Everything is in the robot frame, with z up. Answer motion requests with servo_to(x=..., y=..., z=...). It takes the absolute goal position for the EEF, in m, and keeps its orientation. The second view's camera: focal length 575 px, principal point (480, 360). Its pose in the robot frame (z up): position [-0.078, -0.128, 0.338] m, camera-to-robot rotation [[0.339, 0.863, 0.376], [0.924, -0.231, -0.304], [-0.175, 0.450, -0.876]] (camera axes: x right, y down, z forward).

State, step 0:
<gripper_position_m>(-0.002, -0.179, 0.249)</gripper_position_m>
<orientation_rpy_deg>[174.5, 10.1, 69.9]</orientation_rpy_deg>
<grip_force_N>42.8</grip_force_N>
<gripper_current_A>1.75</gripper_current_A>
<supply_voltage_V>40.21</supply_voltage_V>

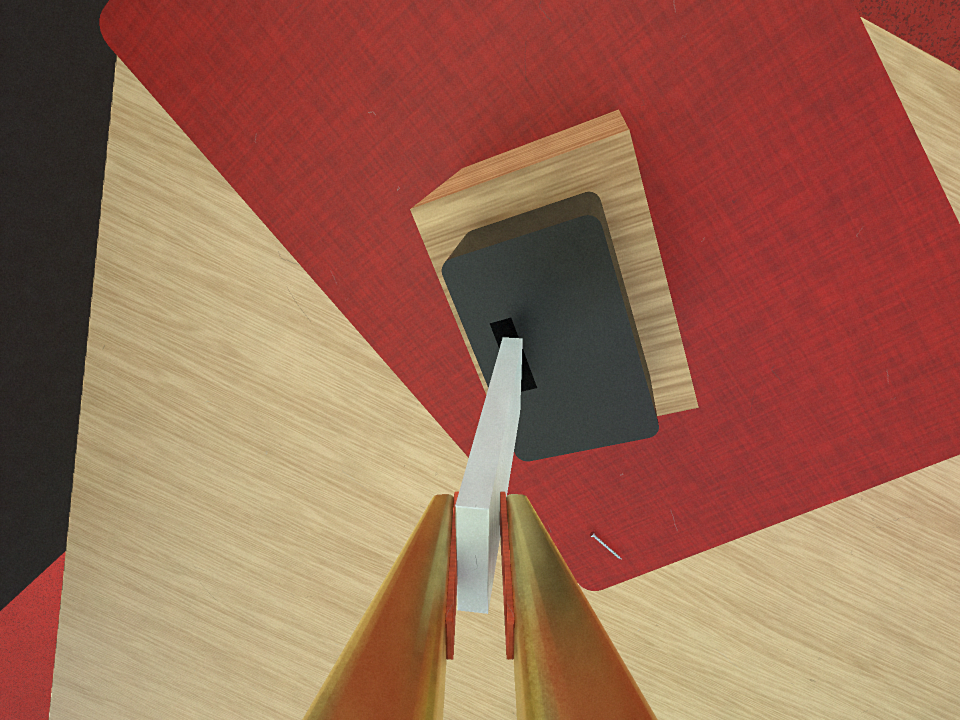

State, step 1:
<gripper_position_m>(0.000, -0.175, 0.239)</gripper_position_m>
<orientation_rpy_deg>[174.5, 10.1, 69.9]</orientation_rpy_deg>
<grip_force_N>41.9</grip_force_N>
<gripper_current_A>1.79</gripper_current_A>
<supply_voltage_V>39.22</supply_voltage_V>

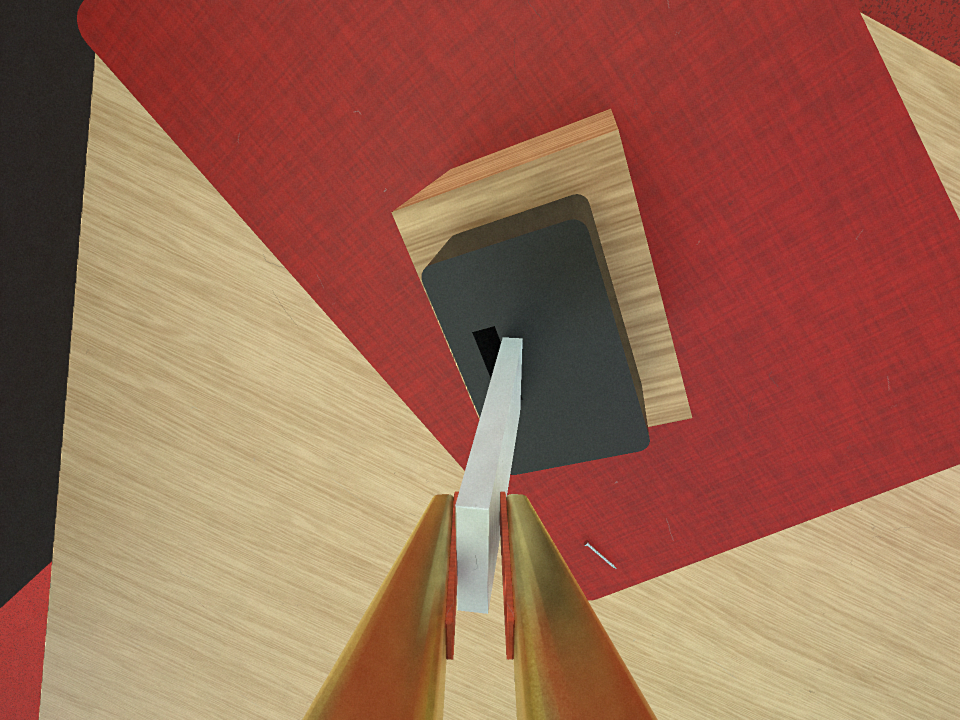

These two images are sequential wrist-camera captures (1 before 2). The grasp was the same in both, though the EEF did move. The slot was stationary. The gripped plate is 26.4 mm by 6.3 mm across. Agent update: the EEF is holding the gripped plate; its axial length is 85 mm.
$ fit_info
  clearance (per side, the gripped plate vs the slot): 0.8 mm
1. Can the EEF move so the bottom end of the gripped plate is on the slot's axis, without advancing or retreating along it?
servo_to(x=-0.004, y=-0.179, z=0.239)
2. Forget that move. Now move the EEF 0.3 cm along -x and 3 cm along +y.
servo_to(x=-0.003, y=-0.145, z=0.239)
